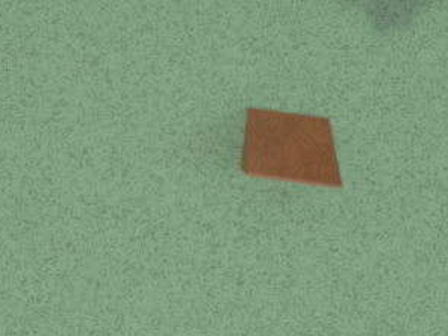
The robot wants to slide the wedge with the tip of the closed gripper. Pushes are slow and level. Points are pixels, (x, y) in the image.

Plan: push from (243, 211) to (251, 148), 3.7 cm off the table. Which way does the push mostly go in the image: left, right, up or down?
up

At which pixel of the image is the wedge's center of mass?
(287, 154)

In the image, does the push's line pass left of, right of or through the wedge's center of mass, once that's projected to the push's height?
Left of it

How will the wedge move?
It slides, and turns clockwise by about 40° (seen from above).
